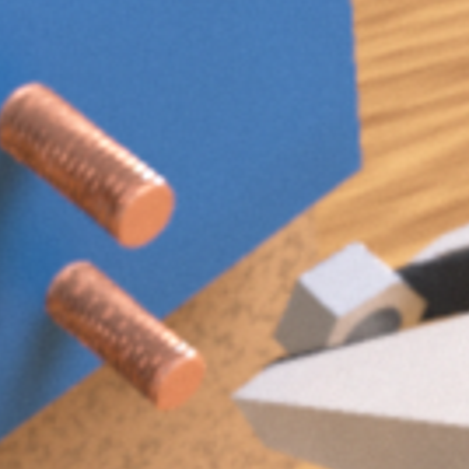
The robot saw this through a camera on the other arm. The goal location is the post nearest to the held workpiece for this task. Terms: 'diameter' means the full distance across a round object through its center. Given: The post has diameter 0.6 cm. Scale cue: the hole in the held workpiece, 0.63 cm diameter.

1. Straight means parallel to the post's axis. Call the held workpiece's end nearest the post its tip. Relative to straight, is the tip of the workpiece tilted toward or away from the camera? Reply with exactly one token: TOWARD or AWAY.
AWAY
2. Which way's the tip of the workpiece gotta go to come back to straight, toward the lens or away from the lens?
Toward
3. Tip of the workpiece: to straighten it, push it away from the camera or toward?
Toward
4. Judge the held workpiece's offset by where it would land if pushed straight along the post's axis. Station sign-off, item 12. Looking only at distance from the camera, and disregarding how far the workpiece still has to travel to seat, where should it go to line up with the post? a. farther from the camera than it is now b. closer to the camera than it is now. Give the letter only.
b
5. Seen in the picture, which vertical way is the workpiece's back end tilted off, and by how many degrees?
Down, 4.2°
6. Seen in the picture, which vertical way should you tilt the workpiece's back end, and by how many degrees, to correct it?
Up, 4.2°
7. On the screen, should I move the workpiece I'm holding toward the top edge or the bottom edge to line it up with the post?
bottom
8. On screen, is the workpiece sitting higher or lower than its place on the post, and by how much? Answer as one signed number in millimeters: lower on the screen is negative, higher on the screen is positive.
+4 mm
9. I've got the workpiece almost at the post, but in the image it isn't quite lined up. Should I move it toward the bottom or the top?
bottom
